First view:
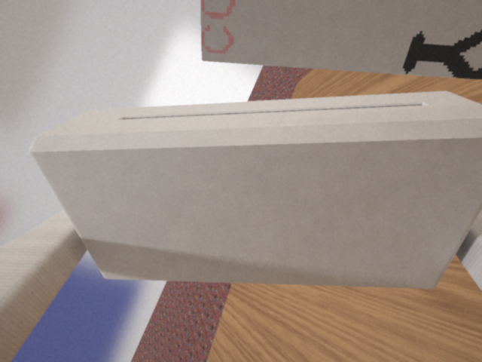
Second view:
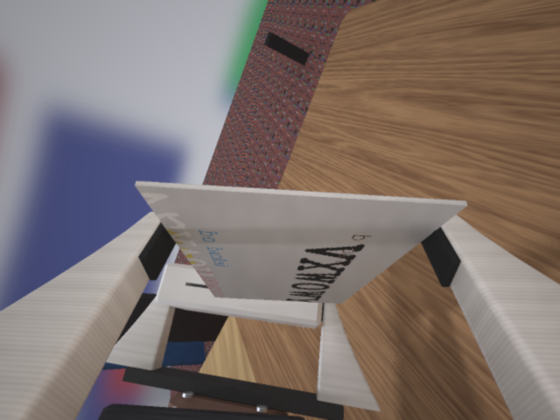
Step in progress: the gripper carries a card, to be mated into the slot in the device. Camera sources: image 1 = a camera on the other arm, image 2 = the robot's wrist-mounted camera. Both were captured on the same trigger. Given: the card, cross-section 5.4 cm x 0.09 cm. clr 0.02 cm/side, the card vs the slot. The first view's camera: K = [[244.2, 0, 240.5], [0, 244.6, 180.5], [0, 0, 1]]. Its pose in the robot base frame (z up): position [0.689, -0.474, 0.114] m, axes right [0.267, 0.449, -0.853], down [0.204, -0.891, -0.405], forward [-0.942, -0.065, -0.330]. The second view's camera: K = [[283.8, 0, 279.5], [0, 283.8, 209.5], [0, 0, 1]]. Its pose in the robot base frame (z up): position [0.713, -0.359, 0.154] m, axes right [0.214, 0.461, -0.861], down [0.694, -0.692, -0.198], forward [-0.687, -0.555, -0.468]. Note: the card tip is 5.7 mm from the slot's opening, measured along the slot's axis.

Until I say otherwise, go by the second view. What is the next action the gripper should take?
Tilt the card's rear end 8 deg left and 4 deg down in the image, pivoting on its tip. Roll it 6 deg clockwise, as seen from its rear end. Shift the card 17.5 mm left and 4.5 mm up in the image. Then push it straight in.
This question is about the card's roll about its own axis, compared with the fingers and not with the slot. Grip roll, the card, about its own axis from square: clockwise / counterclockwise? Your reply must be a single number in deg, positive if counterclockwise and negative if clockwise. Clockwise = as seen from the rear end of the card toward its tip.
0
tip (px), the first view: (378, 72)
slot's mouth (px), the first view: (262, 111)
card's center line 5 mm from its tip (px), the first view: (390, 34)
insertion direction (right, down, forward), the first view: [0.07, 0.84, 0.54]
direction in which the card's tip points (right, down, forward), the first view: [-0.06, 0.88, 0.47]
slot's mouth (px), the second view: (241, 291)
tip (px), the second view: (278, 299)
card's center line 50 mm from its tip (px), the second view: (287, 262)
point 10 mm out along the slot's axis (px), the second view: (236, 287)
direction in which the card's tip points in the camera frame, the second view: [-0.05, 0.48, 0.88]
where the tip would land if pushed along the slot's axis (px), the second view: (279, 301)
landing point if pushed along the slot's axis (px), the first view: (370, 109)
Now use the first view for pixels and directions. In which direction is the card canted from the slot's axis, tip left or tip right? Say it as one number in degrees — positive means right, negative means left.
-6
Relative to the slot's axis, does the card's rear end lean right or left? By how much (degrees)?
right, 6 deg
